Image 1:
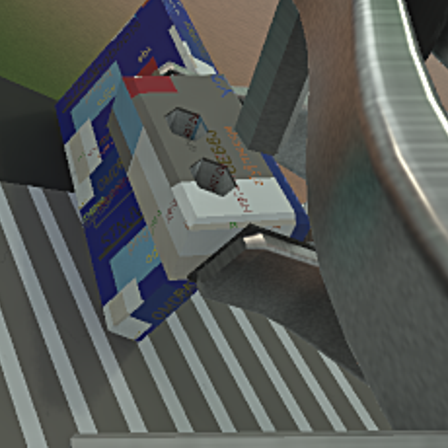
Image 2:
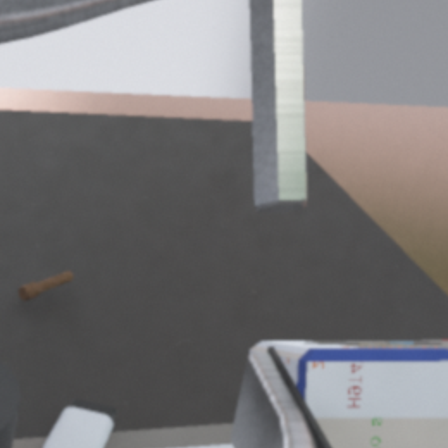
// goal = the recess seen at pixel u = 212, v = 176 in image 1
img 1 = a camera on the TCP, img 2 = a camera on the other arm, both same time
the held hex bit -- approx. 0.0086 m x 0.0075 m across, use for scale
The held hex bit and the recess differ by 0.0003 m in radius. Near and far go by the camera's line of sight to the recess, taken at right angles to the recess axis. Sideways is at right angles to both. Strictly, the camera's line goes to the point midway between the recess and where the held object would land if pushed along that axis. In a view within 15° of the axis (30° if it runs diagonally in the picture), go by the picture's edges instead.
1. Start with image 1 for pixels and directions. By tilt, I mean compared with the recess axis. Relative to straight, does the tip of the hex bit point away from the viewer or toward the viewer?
away

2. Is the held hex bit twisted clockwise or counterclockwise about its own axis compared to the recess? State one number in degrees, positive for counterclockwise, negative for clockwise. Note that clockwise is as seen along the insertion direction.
6

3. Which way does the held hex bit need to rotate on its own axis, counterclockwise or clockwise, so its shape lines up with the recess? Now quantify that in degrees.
6° clockwise

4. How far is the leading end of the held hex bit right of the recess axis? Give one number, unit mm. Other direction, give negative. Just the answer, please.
4.4

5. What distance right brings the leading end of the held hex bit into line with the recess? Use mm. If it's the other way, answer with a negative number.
-4.4

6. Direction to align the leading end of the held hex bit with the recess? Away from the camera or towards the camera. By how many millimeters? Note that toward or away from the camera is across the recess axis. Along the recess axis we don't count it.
7.3 mm away

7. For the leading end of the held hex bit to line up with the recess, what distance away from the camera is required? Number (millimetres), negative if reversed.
7.3

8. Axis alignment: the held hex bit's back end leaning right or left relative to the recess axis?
left
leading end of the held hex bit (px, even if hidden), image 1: x=259, y=137
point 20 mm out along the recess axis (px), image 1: x=243, y=104
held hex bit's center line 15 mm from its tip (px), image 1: x=282, y=77
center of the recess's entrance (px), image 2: x=331, y=343
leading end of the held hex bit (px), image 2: x=281, y=208
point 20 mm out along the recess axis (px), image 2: x=338, y=214
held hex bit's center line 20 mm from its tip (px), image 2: x=277, y=79
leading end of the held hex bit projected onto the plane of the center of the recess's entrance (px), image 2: x=275, y=342
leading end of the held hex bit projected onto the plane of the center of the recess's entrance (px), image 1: x=224, y=215
